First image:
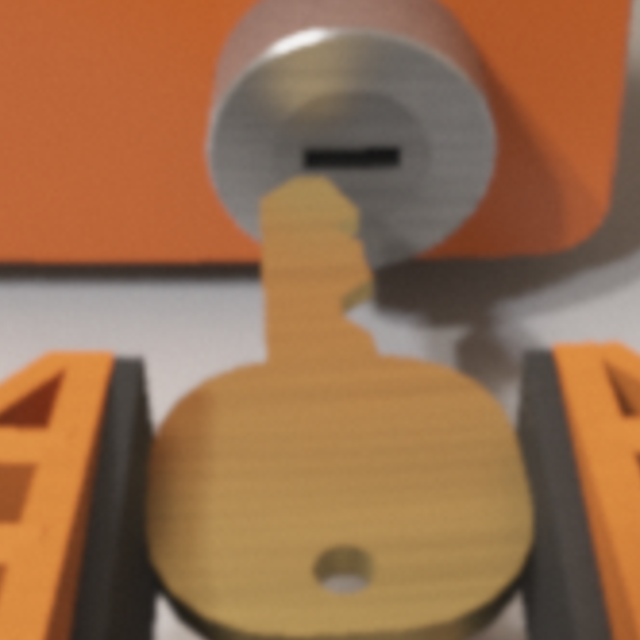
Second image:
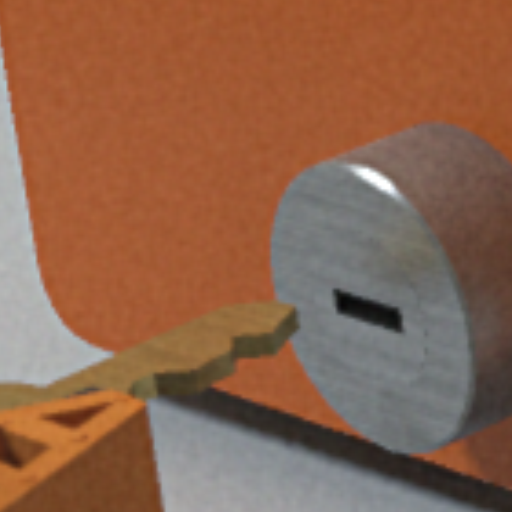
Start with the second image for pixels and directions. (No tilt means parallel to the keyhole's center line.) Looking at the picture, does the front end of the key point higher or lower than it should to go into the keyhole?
higher

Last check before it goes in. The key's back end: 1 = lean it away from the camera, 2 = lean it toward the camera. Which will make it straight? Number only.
1

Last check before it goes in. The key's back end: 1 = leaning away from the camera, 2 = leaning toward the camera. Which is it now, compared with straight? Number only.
2

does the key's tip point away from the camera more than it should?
yes

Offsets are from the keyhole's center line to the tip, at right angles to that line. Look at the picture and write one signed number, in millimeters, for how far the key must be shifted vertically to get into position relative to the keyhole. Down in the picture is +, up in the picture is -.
+2.4 mm

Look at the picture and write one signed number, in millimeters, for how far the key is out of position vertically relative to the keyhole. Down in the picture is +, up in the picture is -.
-2.4 mm

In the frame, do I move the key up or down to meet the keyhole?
down

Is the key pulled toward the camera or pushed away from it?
pushed

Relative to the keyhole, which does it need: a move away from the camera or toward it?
toward
